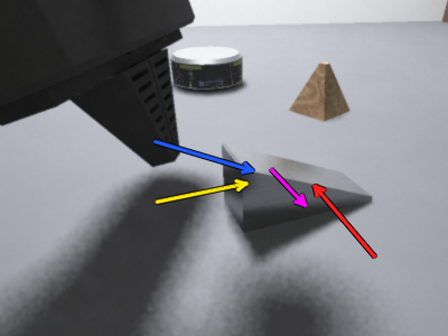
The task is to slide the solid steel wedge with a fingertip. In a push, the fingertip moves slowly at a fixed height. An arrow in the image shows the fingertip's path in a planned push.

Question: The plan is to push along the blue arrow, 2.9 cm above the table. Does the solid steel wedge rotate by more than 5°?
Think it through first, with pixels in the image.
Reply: The push goes from [155, 141] to [252, 170].
In the image, it goes mostly right.
The center of mass is at [281, 186]. Projected to the push's height, it's at [282, 160].
The push's line passes below the center of mass.
Pushing right, below the center of mass, turns it counterclockwise.
Answer: Yes.
